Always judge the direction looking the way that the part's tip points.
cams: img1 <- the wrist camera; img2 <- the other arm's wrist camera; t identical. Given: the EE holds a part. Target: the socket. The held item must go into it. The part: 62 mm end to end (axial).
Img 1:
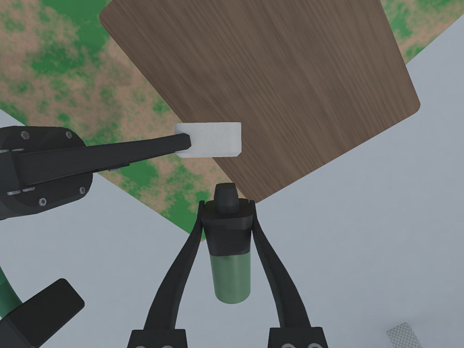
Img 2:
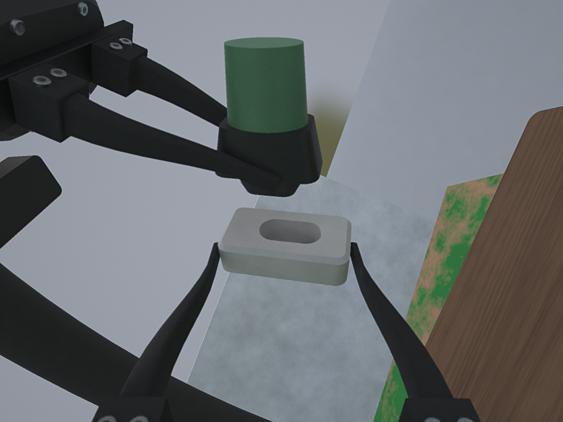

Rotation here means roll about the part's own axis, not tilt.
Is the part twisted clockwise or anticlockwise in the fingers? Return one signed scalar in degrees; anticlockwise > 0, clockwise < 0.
0.0
